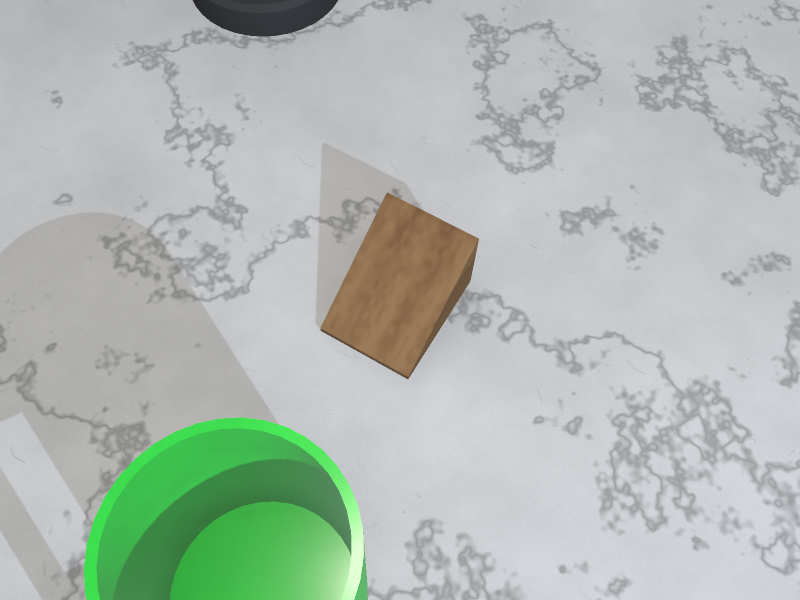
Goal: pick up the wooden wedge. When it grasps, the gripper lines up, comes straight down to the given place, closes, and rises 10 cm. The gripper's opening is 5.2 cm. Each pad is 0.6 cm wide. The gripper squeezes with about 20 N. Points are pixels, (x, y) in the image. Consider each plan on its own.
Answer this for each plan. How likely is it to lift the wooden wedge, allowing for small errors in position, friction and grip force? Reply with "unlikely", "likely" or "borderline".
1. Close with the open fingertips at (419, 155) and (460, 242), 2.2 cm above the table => unlikely
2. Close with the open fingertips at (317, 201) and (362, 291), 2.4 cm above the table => unlikely
